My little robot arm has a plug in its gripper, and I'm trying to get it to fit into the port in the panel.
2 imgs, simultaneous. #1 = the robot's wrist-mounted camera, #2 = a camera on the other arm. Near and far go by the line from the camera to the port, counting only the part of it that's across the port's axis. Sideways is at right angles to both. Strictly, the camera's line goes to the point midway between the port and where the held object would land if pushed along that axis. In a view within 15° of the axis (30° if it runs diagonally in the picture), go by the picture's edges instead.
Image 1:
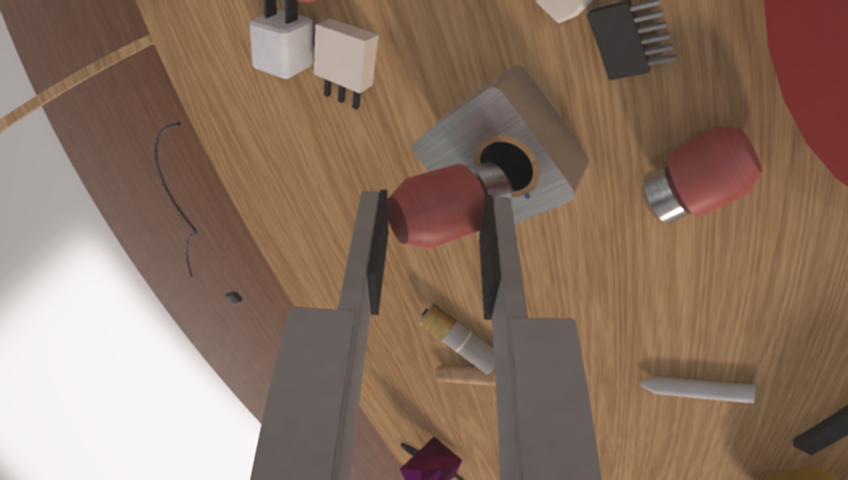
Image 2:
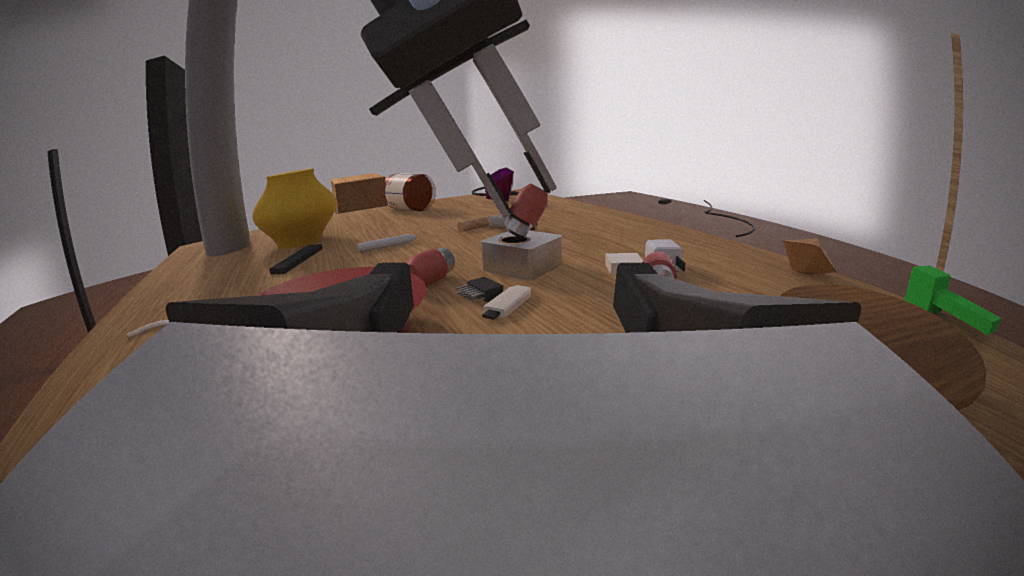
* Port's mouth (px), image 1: [506, 167]
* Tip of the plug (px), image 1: [500, 186]
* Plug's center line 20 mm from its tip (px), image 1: [450, 203]
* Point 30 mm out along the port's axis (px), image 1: [468, 217]
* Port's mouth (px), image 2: [514, 239]
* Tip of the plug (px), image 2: [513, 233]
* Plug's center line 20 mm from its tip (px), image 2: [526, 210]
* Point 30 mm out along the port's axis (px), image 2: [513, 199]
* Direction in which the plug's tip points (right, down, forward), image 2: [-0.49, 0.83, 0.27]
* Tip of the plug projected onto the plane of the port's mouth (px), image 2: [513, 237]
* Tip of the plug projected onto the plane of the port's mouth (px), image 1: [504, 181]
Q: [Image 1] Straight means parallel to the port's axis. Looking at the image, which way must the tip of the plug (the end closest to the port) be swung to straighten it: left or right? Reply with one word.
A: left
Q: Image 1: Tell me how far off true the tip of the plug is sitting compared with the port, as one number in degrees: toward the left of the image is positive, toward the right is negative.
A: -30°
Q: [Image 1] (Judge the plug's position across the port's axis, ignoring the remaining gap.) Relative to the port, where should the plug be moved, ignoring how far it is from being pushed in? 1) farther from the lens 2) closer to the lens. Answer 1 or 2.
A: 2
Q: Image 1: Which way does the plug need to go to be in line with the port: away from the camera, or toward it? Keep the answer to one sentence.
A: It needs to go toward the camera.
